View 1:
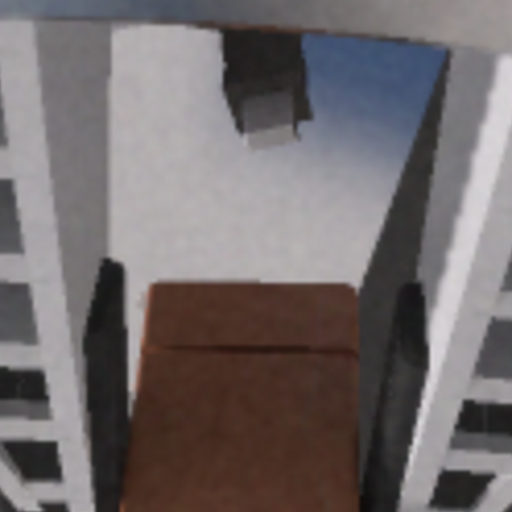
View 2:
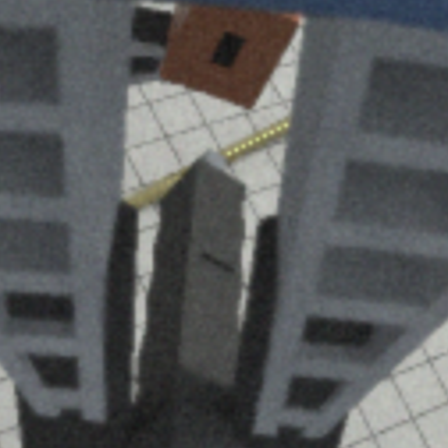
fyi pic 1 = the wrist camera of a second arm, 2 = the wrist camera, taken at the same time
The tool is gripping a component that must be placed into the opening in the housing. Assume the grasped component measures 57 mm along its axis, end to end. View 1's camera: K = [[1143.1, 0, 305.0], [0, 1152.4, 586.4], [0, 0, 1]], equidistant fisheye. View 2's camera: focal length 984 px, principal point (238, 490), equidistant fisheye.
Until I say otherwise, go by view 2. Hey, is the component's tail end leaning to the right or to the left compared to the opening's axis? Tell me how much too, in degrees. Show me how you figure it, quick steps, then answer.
Tip at (205, 165)
30 mm back along its center line: (189, 339)
If it were straight, that would be at (180, 356)
The difference has a component of 7.4 px to the right
At about 10.05 px/mm, that's 7.4 / 10.05 = 0.7 mm
Its tail end leans asin(0.7 / 30) = 1° that way, so its tip points to the left
Answer: right, 1°

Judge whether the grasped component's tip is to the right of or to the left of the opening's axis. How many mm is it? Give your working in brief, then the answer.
Tip at (205, 165), opening at (227, 50)
Gap along the axis ≈ 26.0 mm
Pushed straight in, it lands at (221, 50)
Its miss has a component of 6.1 px to the left
Scale that way ≈ 7.21 px/mm
Offset = 6.1 / 7.21 = 0.8 mm
Answer: left, 0.8 mm

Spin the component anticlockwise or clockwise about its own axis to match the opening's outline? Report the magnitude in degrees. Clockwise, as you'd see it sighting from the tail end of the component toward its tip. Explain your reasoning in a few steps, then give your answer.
Across its tip, its midline runs from (196, 160) to (214, 170)
Matched to the opening, that would run from (195, 162) to (215, 169)
So it's rolled about 13° clockwise
Answer: anticlockwise, 13°

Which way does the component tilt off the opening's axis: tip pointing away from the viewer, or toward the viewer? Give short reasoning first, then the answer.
If it were straight, the component would be seen about 40° from end-on
It's seen about 35° from end-on
Its tail end leans 40 - 35 = 5° toward the viewer, so its tip points away from the viewer
Answer: away

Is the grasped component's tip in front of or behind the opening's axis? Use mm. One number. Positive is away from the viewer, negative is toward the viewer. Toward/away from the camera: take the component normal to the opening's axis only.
0.2

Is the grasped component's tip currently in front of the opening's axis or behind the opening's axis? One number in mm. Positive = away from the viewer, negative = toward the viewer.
0.2

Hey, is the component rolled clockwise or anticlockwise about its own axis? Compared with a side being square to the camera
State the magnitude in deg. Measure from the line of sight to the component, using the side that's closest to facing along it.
Hard to tell from this view: probably between 40° clockwise and 12° clockwise. I'd look again from closer, or from another side.
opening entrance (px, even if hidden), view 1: (254, 339)
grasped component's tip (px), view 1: (271, 138)
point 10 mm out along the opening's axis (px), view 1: (260, 256)
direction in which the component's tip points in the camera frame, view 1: [0.07, 0.88, -0.46]
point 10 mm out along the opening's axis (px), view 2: (222, 90)
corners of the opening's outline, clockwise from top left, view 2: (225, 30), (246, 38), (230, 69), (209, 61)
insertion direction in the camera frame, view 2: [0.06, -0.85, 0.52]
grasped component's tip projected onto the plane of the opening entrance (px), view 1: (259, 334)
